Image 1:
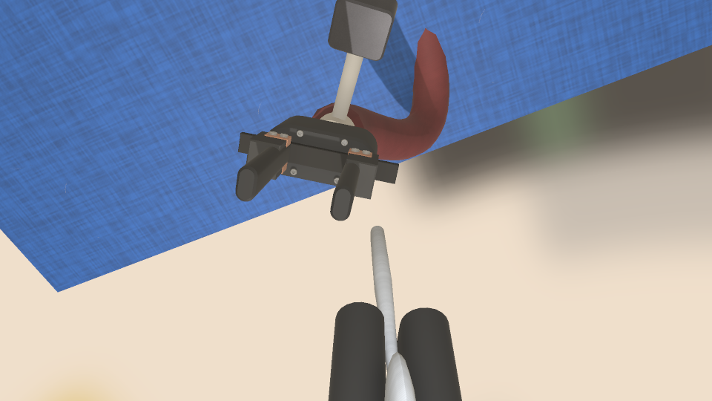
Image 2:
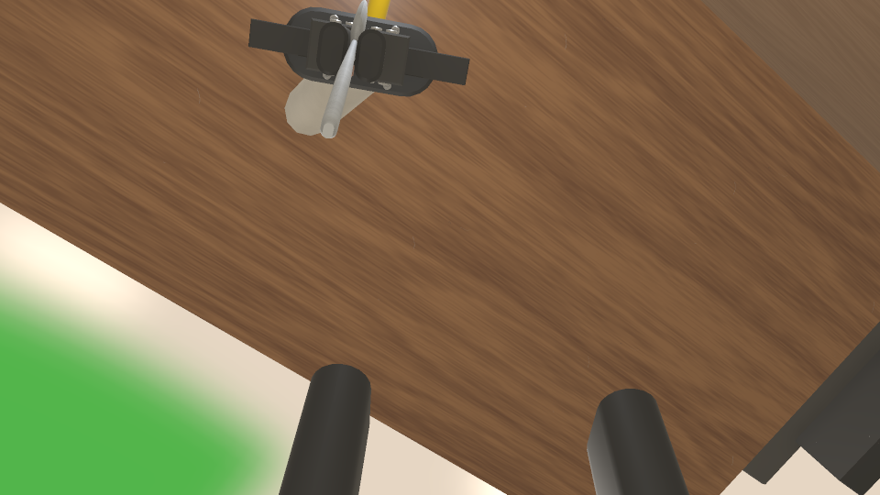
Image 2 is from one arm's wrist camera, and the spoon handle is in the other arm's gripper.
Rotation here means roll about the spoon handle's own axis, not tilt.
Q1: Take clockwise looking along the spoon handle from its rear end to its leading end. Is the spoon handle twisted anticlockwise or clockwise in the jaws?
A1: anticlockwise
